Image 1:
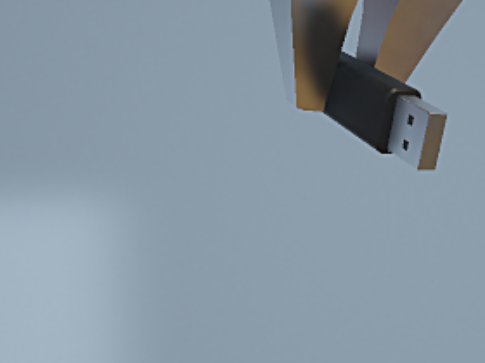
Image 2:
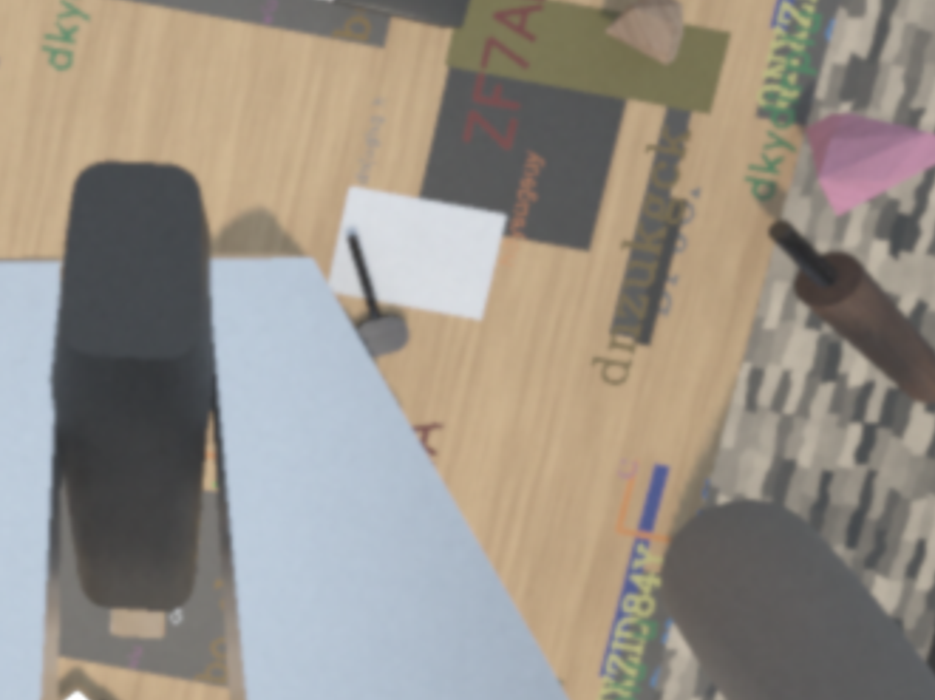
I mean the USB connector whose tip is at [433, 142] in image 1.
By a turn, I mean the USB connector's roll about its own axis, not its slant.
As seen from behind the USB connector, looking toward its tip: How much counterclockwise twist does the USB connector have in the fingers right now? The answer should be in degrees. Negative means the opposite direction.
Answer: -3.8
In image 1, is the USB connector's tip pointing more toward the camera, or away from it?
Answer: toward
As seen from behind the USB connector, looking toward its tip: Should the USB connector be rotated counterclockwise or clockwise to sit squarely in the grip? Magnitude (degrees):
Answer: counterclockwise, 3.8°
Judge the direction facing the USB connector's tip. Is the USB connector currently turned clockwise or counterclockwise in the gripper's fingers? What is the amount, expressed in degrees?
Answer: counterclockwise, 3.8°
